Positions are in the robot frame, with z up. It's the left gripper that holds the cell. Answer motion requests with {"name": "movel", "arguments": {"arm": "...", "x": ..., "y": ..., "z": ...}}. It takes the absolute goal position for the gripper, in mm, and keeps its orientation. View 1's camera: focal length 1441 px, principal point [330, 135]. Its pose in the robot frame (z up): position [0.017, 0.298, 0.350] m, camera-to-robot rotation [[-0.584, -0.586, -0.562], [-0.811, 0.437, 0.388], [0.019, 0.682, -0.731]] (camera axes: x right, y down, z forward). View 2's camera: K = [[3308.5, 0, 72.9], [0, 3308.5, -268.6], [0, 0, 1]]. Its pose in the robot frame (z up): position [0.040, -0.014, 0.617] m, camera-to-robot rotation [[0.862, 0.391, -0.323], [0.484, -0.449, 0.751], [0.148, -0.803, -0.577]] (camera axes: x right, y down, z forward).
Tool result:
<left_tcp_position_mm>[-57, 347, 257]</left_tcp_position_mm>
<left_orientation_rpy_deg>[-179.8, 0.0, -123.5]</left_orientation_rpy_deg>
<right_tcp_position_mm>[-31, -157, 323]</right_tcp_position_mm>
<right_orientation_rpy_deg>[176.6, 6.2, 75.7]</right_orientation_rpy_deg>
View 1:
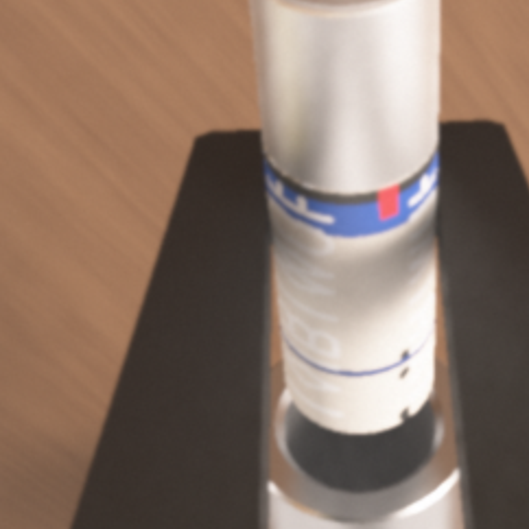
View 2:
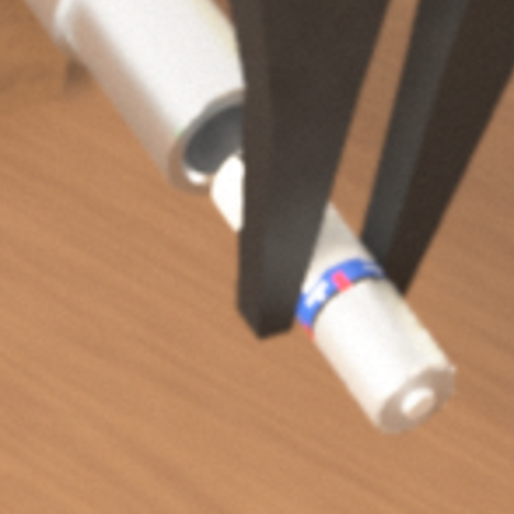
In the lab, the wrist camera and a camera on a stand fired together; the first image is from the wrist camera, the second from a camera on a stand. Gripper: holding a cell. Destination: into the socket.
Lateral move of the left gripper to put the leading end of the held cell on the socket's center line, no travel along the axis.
{"name": "movel", "arguments": {"arm": "left", "x": -57, "y": 347, "z": 257}}
